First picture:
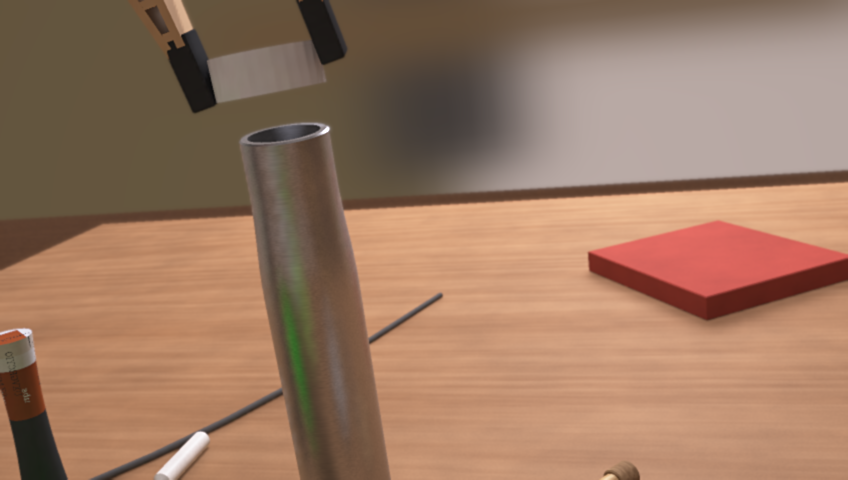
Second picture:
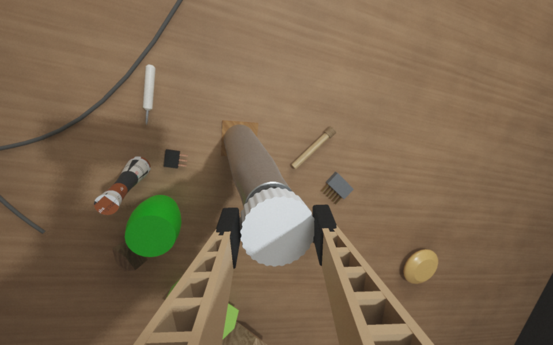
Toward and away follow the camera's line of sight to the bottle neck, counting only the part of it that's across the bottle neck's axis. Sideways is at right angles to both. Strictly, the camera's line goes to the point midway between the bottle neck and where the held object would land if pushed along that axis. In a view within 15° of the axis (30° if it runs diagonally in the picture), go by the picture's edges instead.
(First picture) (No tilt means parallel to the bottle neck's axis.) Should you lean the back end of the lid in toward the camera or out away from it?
toward

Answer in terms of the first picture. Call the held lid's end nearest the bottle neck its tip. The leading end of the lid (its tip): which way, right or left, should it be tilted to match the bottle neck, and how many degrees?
Left, 2.3°

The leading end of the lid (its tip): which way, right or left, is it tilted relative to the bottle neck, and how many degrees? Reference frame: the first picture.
Right, 2.3°

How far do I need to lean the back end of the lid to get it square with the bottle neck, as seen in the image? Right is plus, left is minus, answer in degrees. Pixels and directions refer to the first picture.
2.3°

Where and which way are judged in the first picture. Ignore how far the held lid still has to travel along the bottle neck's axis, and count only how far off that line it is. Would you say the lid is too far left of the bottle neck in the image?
Yes

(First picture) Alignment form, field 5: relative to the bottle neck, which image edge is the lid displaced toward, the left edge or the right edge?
Left edge

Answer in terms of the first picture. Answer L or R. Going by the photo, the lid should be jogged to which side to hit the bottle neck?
R
